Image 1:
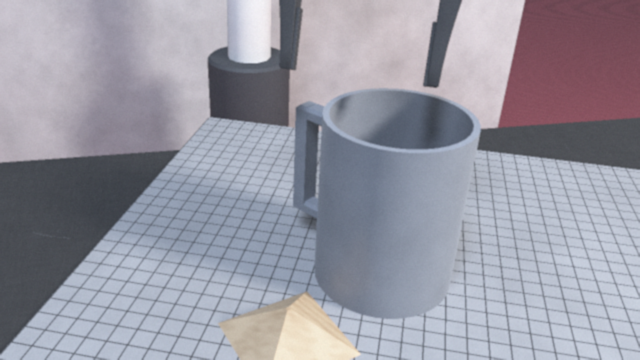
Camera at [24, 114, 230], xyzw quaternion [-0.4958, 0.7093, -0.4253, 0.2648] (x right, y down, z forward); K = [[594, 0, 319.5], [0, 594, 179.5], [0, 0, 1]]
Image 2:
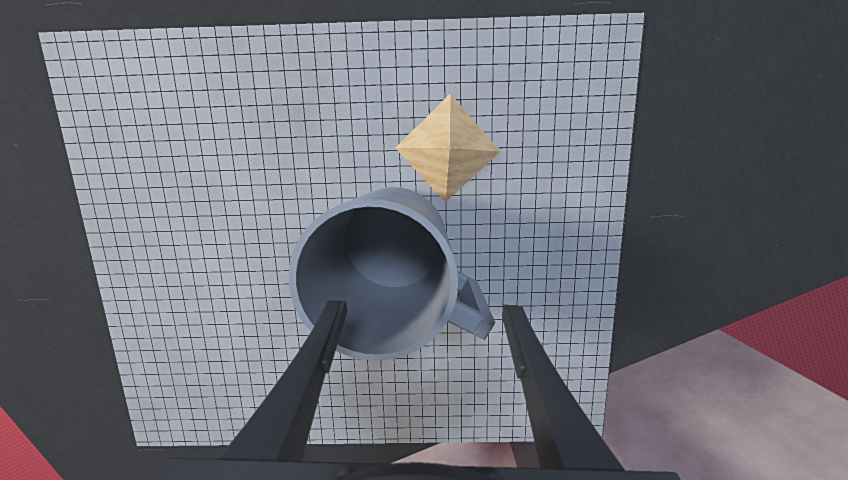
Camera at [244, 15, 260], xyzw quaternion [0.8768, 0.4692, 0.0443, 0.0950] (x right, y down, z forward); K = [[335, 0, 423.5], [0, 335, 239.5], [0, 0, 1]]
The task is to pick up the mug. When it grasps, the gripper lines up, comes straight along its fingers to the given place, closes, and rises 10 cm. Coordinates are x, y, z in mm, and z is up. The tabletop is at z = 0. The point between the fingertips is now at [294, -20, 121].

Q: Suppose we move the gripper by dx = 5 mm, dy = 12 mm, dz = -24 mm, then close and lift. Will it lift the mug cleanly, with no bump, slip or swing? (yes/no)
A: yes
